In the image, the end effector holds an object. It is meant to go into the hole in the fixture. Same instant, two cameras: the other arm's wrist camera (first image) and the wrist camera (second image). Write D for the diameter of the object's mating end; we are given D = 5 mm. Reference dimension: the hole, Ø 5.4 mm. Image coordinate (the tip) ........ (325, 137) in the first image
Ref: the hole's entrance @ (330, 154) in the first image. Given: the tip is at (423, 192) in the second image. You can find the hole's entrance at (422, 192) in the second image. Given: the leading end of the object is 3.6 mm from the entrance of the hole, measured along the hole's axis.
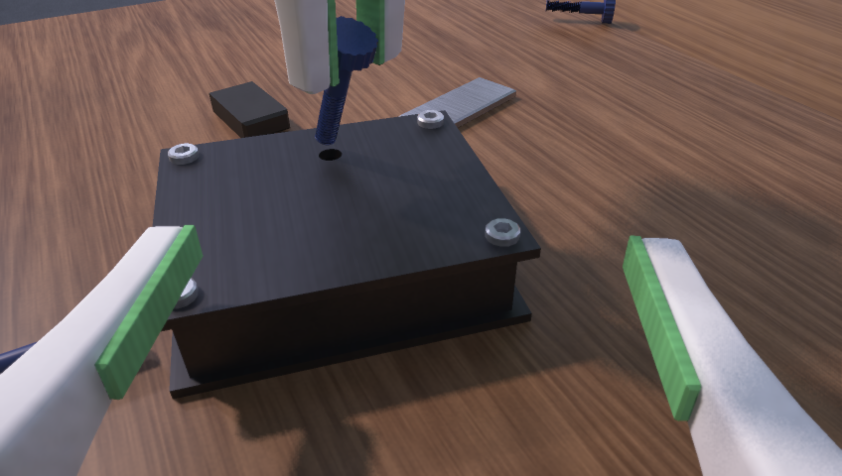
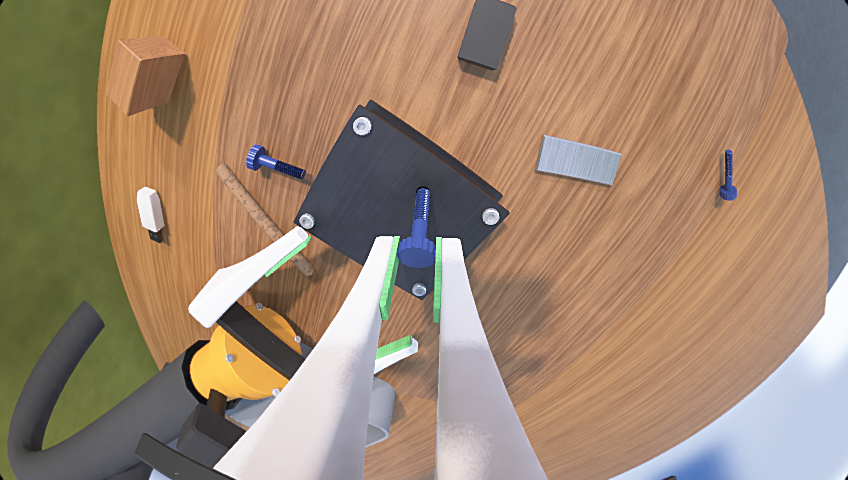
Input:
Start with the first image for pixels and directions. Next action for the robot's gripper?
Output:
Tilt the object's back end 13.7° to the left and 17.2° away from the viewer, pivoting on its tip. Move the object 1 mm to the right and 1 mm toward the viewer. Then push it straight in.

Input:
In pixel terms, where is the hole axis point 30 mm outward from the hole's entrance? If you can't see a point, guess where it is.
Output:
(315, 24)

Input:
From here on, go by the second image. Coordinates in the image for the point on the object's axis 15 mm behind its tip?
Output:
(420, 225)

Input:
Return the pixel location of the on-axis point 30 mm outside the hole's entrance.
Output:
(415, 233)

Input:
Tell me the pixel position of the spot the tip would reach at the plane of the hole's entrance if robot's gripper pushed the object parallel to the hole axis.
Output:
(424, 189)

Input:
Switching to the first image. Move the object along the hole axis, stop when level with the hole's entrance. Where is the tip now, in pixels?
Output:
(327, 151)

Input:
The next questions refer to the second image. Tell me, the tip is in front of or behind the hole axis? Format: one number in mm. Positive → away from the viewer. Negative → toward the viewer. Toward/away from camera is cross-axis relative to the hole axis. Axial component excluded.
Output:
-2

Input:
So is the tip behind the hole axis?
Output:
No
